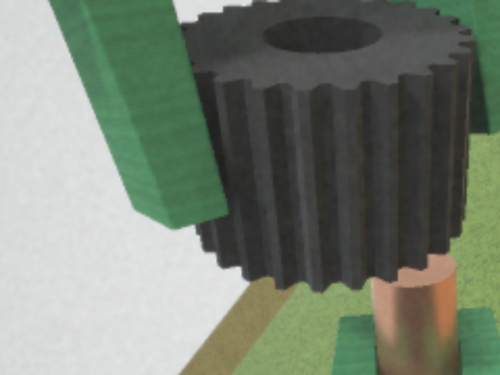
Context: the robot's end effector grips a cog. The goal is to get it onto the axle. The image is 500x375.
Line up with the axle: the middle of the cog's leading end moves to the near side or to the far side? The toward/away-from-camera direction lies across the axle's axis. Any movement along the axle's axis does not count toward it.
far side
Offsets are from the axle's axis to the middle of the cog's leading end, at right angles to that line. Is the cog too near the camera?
Yes
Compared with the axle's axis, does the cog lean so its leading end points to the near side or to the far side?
far side
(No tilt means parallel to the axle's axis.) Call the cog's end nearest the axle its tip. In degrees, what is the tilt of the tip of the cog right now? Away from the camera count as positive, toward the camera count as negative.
+8°
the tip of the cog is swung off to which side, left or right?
left
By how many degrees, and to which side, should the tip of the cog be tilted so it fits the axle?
3° to the right
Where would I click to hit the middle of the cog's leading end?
[332, 212]
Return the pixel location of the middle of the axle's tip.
[412, 266]
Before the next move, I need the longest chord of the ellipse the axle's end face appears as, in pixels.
86 px
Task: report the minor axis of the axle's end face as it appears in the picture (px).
40 px
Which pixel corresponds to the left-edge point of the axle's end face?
[369, 269]
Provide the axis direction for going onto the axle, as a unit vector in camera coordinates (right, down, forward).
[0.05, 0.91, 0.41]
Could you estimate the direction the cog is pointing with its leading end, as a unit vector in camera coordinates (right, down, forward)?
[-0.02, 0.85, 0.53]
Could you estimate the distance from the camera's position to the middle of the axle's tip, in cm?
9.6 cm
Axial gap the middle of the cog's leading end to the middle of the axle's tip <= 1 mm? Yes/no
no
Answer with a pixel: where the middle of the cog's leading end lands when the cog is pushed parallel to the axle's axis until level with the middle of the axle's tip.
[341, 290]
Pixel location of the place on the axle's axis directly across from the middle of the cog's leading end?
[408, 191]
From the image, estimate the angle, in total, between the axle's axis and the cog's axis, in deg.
9°
